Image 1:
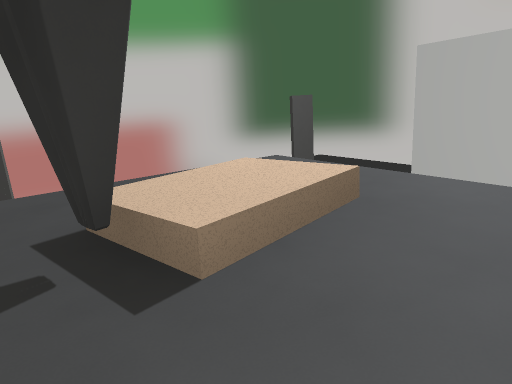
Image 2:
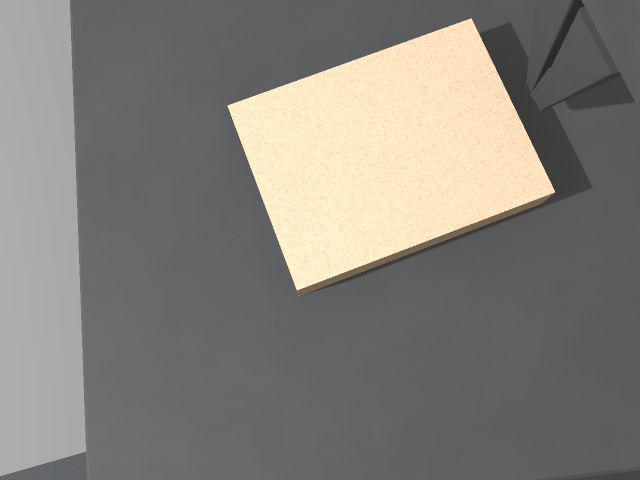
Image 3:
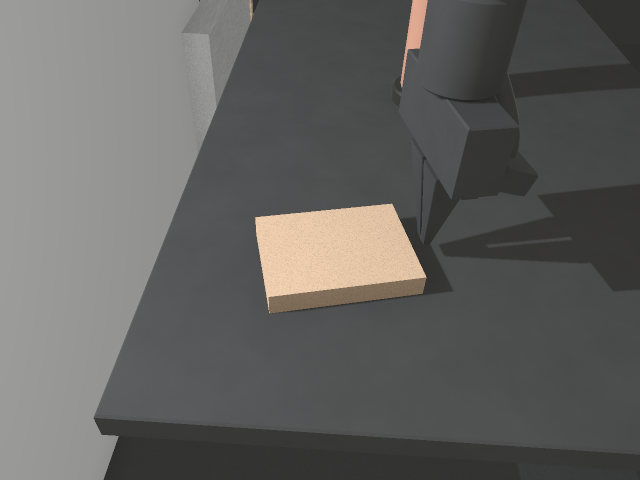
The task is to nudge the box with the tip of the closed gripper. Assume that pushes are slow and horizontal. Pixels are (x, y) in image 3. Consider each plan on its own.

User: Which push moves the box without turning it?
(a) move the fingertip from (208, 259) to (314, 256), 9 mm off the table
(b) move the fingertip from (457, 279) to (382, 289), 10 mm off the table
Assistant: (a)

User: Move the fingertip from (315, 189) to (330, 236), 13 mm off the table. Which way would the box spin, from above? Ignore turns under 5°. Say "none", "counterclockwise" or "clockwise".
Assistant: none

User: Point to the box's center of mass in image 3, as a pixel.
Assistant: (335, 254)

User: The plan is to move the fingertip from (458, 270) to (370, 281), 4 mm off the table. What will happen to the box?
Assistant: It slides, and turns clockwise by about 10° (seen from above).

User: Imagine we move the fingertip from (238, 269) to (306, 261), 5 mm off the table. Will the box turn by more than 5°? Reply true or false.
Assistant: false

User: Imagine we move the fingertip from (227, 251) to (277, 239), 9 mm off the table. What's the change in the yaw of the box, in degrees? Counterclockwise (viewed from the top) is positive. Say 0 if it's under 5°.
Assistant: -7
